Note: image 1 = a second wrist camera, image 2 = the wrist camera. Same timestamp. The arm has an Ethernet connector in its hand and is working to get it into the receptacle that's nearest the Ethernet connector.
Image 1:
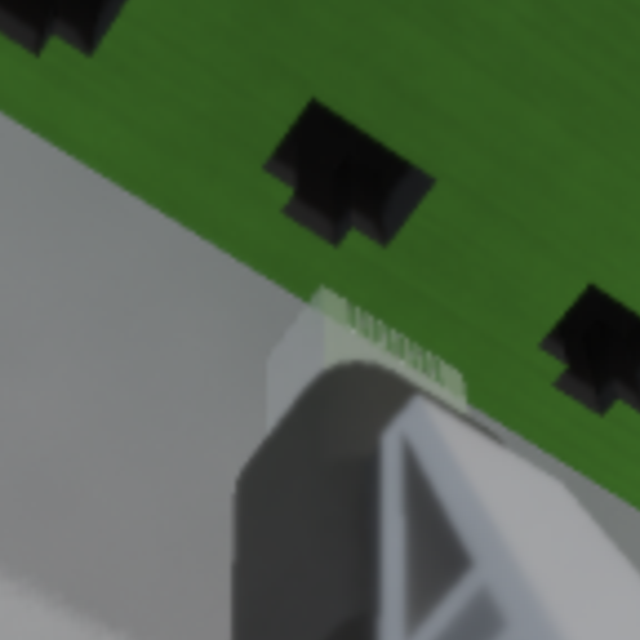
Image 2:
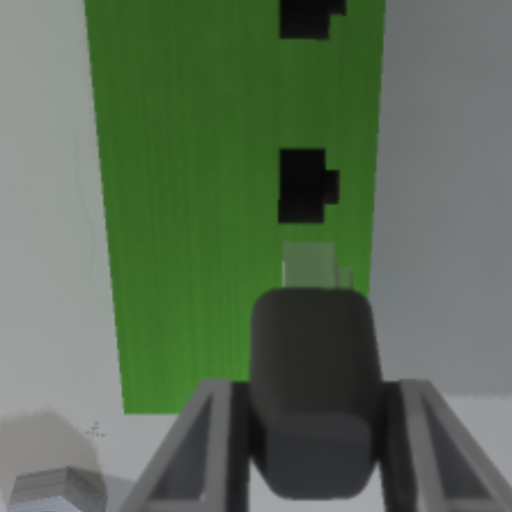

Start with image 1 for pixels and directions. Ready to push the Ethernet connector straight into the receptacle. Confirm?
Yes. It's lined up and straight, so guide it straight in.
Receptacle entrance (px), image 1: (349, 174)
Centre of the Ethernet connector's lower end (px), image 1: (364, 364)
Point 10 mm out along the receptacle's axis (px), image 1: (353, 227)
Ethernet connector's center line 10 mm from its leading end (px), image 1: (370, 438)
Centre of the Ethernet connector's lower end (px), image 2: (307, 282)
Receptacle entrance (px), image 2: (301, 186)
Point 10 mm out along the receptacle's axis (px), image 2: (303, 213)
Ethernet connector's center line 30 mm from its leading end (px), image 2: (315, 410)
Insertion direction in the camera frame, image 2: [-0.03, -0.60, 0.80]
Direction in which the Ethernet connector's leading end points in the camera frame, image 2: [-0.03, -0.60, 0.80]
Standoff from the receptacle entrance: 32 mm
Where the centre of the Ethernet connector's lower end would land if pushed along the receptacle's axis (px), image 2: (301, 185)
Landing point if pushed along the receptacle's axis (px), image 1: (350, 175)
